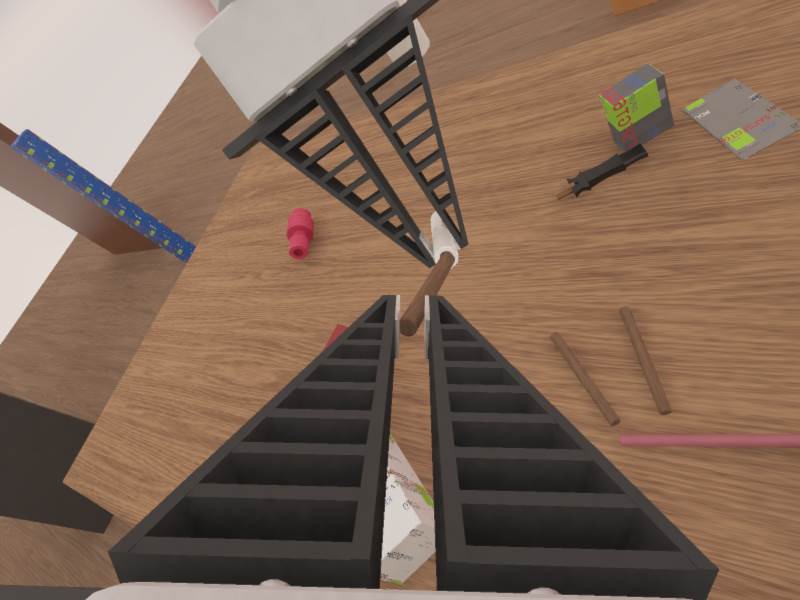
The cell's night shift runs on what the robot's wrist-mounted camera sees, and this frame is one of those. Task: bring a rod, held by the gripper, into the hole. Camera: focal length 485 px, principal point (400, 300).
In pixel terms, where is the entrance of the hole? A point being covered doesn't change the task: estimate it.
(446, 258)
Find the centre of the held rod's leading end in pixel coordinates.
(447, 259)
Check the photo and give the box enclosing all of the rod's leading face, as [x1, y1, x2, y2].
[441, 253, 453, 264]
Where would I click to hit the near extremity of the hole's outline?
(445, 252)
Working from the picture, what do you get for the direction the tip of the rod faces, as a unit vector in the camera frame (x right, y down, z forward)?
[0.27, -0.38, 0.88]
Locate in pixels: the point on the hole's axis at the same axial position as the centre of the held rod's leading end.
(449, 277)
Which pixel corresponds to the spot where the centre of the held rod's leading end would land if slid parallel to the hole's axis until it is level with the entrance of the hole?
(445, 241)
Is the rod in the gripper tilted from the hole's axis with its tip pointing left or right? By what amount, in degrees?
13 degrees right
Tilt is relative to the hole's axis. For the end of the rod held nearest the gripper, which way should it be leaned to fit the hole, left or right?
right
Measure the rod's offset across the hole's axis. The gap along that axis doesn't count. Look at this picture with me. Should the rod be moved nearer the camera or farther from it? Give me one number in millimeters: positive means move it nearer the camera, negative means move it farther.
-8.6 mm
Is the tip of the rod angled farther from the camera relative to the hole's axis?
Yes
